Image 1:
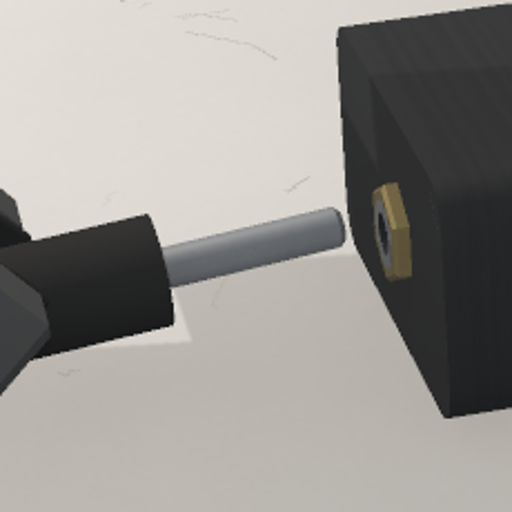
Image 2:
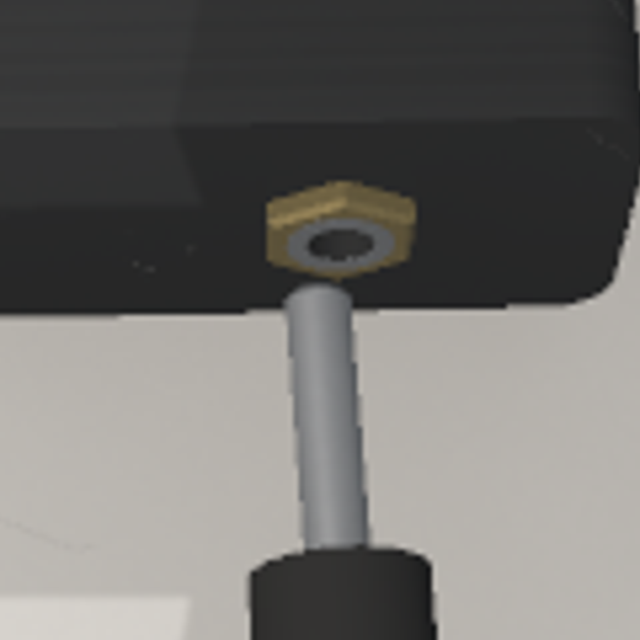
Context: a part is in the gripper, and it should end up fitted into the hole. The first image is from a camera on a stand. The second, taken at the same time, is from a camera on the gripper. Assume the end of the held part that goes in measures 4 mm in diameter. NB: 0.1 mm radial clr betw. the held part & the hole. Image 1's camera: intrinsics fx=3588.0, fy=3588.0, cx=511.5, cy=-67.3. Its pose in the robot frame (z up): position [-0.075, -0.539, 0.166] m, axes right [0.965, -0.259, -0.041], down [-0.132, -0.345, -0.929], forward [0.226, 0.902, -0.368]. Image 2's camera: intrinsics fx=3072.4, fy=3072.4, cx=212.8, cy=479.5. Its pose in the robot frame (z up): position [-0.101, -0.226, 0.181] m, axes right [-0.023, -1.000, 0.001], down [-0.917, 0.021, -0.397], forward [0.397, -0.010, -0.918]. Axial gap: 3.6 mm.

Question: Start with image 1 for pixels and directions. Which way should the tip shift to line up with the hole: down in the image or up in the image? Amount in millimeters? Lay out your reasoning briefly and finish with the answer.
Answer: Tip at [342, 225], hole at [383, 233]
Gap along the axis ≈ 3.6 mm
Pushed straight in, it lands at [379, 219]
Its miss has a component of 14.6 px up in the image
Scale that way ≈ 10.46 px/mm
Offset = 14.6 / 10.46 = 1.4 mm
Answer: Down, 1.4 mm
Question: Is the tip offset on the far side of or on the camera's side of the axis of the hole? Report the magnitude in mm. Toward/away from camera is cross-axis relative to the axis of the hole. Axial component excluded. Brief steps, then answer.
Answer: Image 1: tip at [342, 225], hole at [383, 233]
Image 2: tip at [317, 292], hole at [340, 244]
Let g be the gap along the axis, d the offset away from image 1's camera, and s the offset downward in image 1
s ≈ -1.4 mm
In image 1 it looks 3.8 mm out along the axis: 0.98 g + 0.18 d = 3.8
In image 2 it looks -1.5 mm across the axis (right is positive): -0.92 d + 0.39 s = -1.5
Solving: g = 3.7 mm, d = 1.0 mm
Answer: Far side, 1.0 mm
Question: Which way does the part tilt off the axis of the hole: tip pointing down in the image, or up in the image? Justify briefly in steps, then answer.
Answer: Tip at [342, 225]
20 mm back along its center line: [139, 274]
If it were straight, that would be at [135, 257]
The difference has a component of 17.6 px down in the image
At about 10.61 px/mm, that's 17.6 / 10.61 = 1.7 mm
Its back end leans asin(1.7 / 20) = 5° that way, so its tip points up in the image
Answer: Up
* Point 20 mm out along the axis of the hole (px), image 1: [177, 265]
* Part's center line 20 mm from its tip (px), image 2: [341, 606]
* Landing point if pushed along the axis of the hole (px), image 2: [315, 239]
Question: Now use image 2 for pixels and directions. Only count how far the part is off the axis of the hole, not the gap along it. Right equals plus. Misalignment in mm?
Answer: -1.5 mm
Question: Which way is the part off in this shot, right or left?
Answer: It's off to the left.
